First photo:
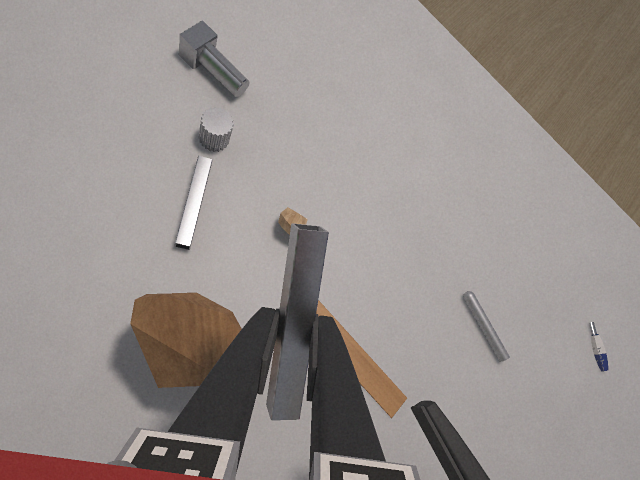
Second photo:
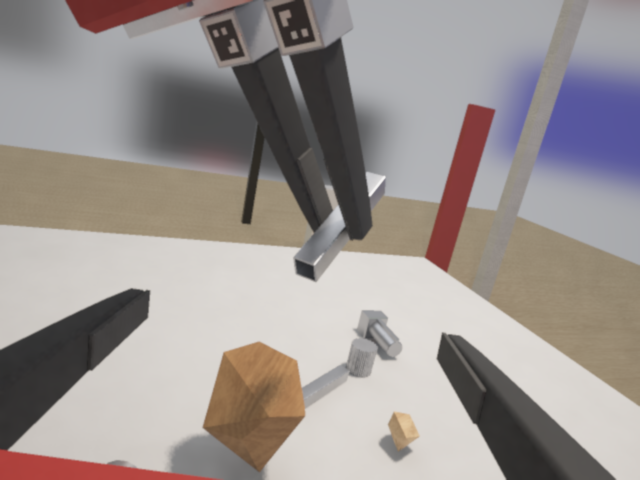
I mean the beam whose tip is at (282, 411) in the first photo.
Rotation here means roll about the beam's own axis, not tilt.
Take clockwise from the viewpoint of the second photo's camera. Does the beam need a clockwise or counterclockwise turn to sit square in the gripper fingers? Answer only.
counterclockwise
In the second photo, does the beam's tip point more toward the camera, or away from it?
toward
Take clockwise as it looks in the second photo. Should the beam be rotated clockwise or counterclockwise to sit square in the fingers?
counterclockwise
